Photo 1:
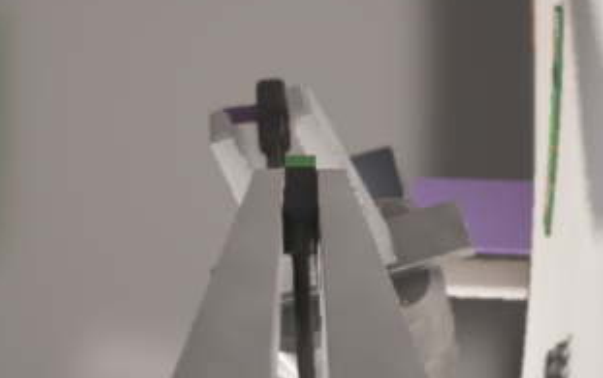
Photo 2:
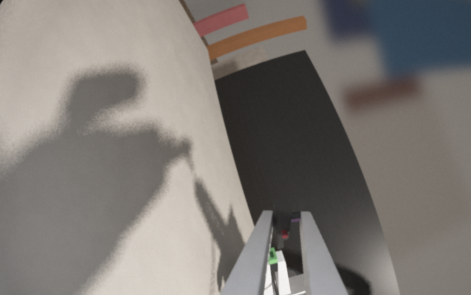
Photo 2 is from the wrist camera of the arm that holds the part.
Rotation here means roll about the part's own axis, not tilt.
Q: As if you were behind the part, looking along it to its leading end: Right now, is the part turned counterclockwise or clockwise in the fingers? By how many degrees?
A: Counterclockwise, 15°

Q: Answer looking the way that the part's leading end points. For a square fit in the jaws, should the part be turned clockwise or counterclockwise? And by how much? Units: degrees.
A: Clockwise, 15°

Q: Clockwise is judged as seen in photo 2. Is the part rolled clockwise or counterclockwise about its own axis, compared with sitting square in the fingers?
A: Counterclockwise

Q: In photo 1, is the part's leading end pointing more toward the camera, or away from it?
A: Toward

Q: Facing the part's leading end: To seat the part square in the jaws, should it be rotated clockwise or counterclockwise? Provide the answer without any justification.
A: Counterclockwise
